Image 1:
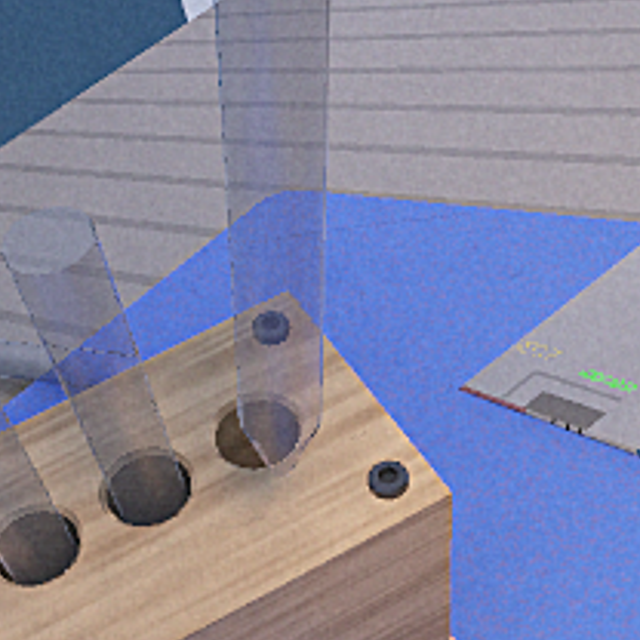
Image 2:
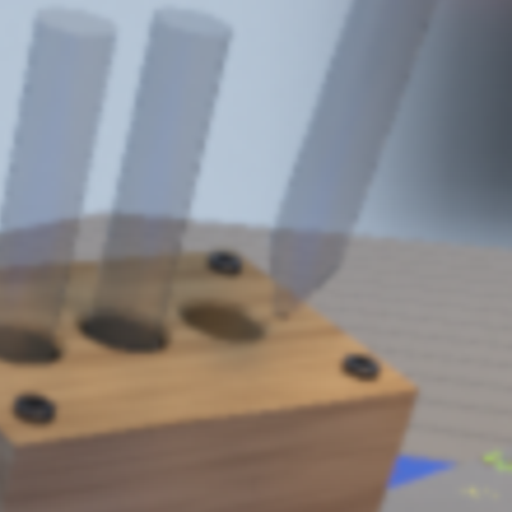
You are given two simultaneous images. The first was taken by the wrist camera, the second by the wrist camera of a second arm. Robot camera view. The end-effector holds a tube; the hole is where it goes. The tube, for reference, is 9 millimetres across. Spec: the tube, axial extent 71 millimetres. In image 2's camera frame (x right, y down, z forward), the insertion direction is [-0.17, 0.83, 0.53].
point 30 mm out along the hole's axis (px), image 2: [281, 96]

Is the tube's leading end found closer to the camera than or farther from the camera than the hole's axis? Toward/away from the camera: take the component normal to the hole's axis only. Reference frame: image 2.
closer

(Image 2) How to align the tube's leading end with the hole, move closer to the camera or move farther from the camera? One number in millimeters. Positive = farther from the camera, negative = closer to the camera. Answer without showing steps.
+11

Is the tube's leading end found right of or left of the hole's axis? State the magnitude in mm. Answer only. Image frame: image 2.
7 mm right
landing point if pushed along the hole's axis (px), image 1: [289, 505]
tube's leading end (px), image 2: [281, 315]
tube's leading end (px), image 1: [281, 470]
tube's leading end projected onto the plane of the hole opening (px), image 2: [267, 367]

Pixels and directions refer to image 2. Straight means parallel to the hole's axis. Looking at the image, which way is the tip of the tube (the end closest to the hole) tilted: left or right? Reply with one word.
left

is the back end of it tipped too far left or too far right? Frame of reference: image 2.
right
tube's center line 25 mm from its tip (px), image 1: [277, 287]
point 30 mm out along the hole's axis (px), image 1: [213, 246]

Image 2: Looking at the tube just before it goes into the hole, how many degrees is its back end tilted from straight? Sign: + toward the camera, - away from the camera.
-9°
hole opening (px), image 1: [256, 430]
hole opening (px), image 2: [224, 319]
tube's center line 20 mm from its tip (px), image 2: [338, 157]

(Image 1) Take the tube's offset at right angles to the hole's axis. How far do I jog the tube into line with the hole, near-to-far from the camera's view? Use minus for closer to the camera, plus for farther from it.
+13 mm

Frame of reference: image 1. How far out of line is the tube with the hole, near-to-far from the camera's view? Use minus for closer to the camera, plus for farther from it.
-13 mm

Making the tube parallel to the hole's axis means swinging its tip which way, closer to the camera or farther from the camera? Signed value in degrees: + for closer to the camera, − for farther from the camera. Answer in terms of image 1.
-7
